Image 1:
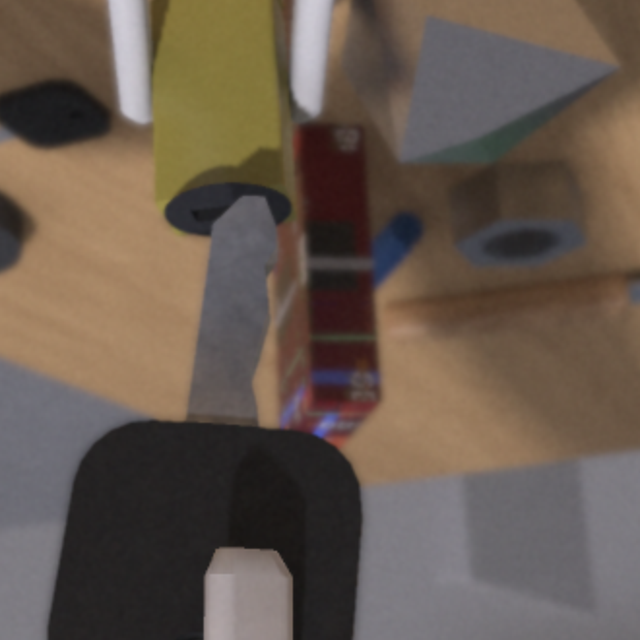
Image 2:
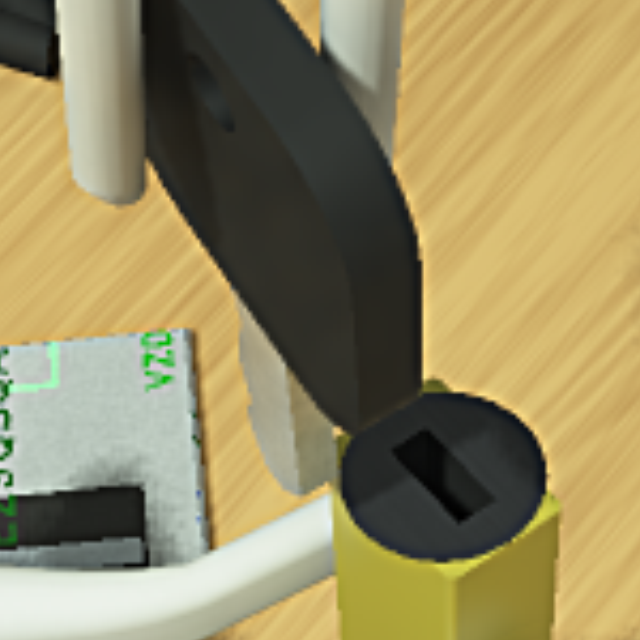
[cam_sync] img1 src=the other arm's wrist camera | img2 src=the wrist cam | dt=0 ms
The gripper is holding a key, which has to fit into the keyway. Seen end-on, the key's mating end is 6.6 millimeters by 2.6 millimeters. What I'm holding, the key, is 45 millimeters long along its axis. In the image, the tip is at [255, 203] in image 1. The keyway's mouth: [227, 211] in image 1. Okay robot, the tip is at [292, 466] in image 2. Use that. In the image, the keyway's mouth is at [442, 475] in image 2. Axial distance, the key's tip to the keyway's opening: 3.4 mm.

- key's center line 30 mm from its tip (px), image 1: [213, 527]
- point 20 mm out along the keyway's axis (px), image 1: [236, 408]
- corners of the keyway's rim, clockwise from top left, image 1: [190, 210], [259, 200], [265, 213], [197, 222]
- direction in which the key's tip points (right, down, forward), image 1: [0.12, -0.92, 0.38]
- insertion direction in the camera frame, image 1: [-0.04, -0.95, 0.32]
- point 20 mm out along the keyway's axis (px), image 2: [441, 259]
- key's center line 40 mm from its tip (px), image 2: [246, 81]
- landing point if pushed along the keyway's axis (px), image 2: [295, 499]
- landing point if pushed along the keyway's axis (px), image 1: [253, 169]
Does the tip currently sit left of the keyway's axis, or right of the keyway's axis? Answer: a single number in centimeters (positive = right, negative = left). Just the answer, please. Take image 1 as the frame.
0.26
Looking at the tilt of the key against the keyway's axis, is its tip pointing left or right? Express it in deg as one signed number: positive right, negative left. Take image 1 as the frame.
9
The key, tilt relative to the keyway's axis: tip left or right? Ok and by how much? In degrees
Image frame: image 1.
right, 9 deg
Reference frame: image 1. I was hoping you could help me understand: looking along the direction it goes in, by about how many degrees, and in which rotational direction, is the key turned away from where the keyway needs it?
5° clockwise
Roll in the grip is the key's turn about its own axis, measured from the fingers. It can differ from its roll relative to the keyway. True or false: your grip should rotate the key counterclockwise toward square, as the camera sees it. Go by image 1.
False
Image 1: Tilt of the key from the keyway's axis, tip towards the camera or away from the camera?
away
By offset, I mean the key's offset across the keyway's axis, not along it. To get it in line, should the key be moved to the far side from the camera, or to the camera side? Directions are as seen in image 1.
To the far side from the camera, 8.6 mm.
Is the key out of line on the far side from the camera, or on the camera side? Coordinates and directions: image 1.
On the camera side, 8.6 mm.
